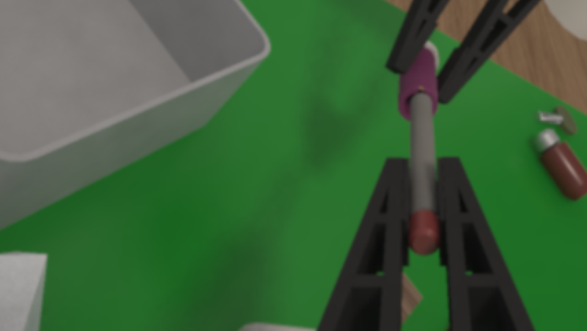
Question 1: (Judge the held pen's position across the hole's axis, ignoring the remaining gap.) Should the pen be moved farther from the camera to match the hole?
Yes
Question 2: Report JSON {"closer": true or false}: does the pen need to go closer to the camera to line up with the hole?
{"closer": false}
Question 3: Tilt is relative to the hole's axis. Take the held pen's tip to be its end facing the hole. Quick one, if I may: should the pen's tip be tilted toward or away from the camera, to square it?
Toward
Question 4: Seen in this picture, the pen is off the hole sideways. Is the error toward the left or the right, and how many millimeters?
Toward the right, 1.2 mm
